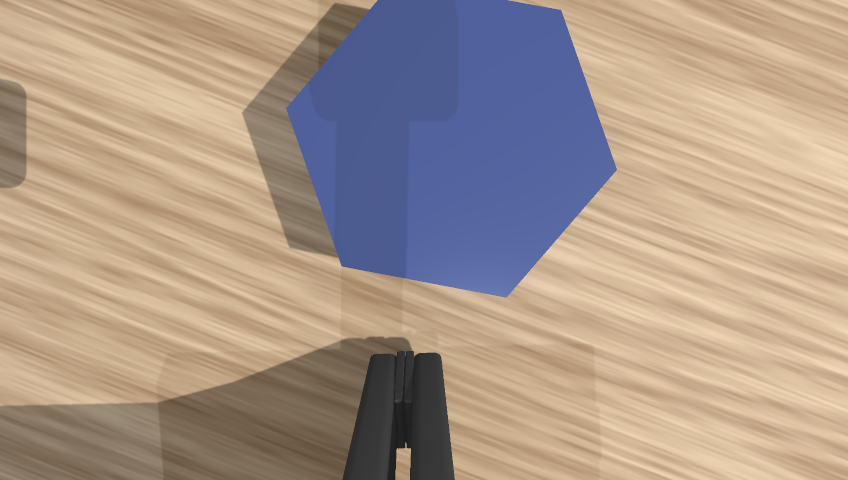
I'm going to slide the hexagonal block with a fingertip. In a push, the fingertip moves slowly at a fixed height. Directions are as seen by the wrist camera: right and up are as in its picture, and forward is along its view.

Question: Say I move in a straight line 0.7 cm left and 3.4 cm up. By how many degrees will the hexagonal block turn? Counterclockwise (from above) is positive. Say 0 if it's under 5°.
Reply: -13

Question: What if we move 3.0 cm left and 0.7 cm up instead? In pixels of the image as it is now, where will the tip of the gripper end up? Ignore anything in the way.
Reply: (278, 343)

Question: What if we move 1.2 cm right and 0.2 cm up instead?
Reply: (458, 363)

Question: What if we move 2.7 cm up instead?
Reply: (406, 258)

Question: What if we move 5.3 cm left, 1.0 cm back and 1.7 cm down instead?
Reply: (158, 462)
